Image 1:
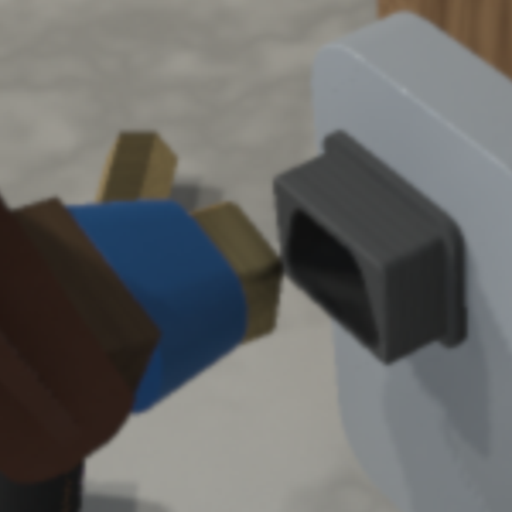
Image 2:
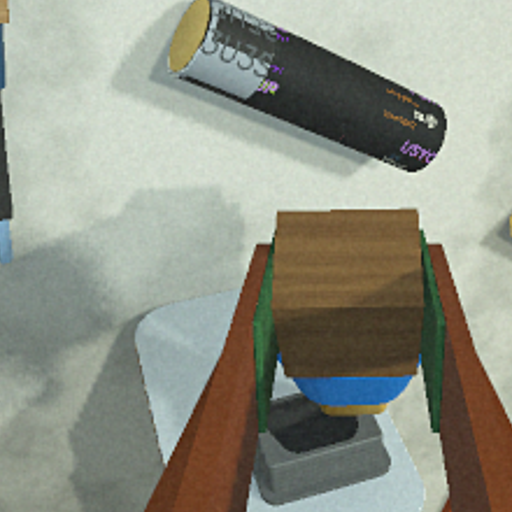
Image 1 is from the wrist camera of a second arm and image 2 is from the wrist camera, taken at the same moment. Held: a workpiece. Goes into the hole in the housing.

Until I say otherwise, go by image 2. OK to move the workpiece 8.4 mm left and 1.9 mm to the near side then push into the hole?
Not yet. Tilt the workpiece's tail end 15.0 degrees to the far side, pivoting on its tip. Twist it 19.6 degrees counterclockwise, as seen from its tail end. Then make that move, and push it straight in.
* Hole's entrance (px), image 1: [329, 272]
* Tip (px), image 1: [246, 257]
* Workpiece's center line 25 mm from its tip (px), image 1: [93, 310]
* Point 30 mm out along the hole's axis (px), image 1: [136, 368]
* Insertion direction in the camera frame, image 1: [0.79, -0.46, 0.42]
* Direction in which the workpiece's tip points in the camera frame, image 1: [0.69, -0.34, 0.63]
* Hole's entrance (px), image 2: [313, 420]
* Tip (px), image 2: [353, 390]
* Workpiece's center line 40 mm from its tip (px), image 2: [348, 289]
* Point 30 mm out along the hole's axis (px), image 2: [309, 321]
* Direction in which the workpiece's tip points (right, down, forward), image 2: [0.02, 0.61, 0.79]
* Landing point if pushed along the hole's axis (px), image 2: [353, 413]
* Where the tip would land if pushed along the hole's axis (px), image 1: [292, 235]
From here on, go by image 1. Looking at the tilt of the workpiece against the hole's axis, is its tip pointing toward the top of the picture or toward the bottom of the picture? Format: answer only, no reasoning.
Down
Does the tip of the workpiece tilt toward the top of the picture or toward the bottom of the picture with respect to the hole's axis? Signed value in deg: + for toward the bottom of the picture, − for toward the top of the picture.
5.4
